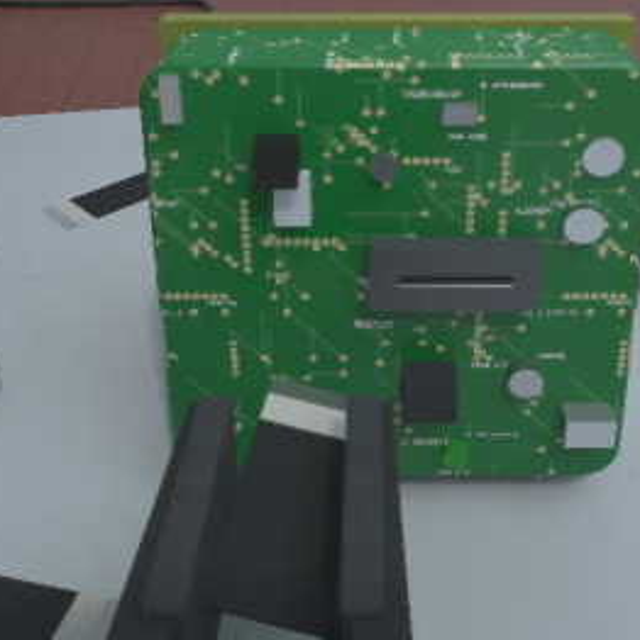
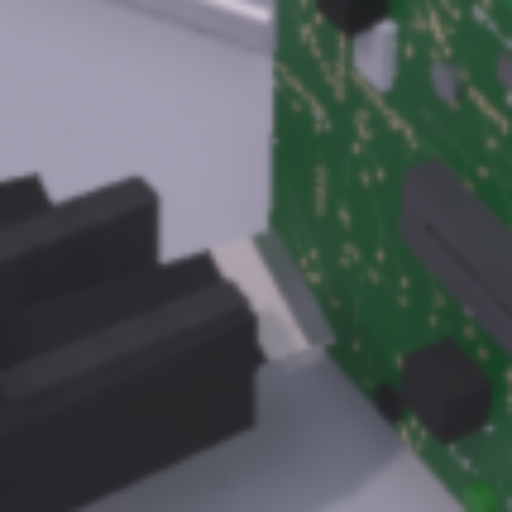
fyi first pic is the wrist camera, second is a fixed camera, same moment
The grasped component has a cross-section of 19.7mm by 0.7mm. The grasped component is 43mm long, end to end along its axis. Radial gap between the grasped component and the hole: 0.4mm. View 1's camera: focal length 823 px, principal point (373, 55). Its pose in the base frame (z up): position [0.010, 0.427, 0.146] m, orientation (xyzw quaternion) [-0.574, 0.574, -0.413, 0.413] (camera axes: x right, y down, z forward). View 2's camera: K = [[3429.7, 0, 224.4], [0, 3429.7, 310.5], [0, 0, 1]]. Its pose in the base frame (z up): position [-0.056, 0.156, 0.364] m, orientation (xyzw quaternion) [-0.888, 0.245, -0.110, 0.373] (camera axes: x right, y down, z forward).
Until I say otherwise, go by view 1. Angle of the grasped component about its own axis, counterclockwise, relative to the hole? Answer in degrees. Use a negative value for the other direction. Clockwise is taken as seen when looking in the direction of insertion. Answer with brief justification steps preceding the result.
Across its tip, its midline runs from (274, 378) to (379, 405)
Matched to the hole, that would run from (273, 387) to (380, 396)
So it's rolled about 12° clockwise
Final answer: -12
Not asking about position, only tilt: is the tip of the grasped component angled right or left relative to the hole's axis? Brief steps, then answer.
Tip at (326, 392)
30 mm back along its center line: (291, 537)
If it were straight, that would be at (315, 538)
The difference has a component of 23.8 px left
At about 6.92 px/mm, that's 23.8 / 6.92 = 3.4 mm
Its back end leans asin(3.4 / 30) = 7° that way, so its tip points right
Final answer: Right
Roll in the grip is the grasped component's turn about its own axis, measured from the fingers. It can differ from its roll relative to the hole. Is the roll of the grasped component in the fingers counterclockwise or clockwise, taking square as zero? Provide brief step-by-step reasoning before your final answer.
Across its tip, its midline runs from (274, 378) to (379, 405)
Square in the fingers, that would run from (273, 387) to (380, 396)
So it's rolled about 12° clockwise
Final answer: Clockwise
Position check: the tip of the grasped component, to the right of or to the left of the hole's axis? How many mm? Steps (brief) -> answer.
Tip at (326, 392), hole at (455, 281)
Gap along the axis ≈ 9.7 mm
Pushed straight in, it lands at (329, 356)
Its miss has a component of 128.2 px left
Scale that way ≈ 5.36 px/mm
Offset = 128.2 / 5.36 = 23.9 mm
Final answer: Left, 23.9 mm
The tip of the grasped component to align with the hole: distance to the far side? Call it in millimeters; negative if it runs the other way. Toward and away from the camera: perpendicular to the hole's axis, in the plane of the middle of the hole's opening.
-15.7
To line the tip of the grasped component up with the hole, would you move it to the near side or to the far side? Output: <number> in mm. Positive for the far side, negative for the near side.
-15.7
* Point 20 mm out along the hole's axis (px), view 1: (467, 353)
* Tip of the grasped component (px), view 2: (305, 284)
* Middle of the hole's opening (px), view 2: (469, 274)
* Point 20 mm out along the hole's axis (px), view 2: (338, 329)
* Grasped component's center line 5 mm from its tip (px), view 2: (271, 295)
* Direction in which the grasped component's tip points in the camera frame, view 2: [0.91, -0.28, 0.31]
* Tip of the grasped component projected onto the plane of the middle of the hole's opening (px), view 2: (365, 259)
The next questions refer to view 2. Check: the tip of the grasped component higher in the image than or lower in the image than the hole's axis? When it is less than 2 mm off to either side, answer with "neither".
Higher
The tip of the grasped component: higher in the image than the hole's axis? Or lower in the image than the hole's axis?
Higher
